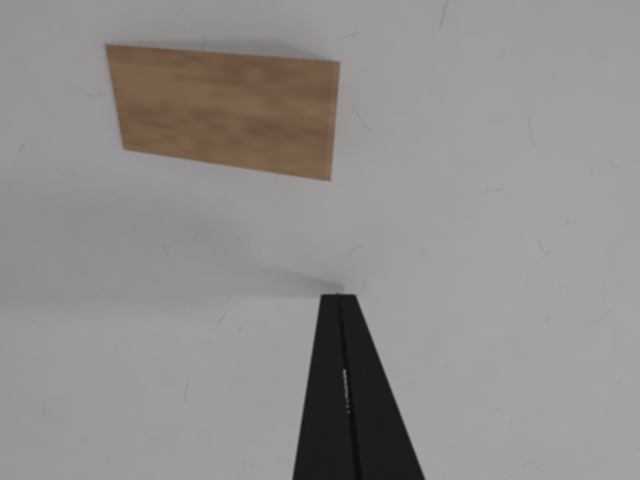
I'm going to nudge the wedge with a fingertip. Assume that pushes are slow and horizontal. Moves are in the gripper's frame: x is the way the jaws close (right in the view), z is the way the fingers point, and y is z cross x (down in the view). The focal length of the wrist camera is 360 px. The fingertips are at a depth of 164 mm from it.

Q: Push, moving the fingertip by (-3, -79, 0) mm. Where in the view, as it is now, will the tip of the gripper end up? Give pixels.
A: (336, 115)

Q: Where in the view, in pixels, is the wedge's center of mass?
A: (250, 111)

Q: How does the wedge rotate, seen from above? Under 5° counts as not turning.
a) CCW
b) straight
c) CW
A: a

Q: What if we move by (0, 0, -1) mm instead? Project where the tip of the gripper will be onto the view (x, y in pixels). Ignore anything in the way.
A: (337, 299)
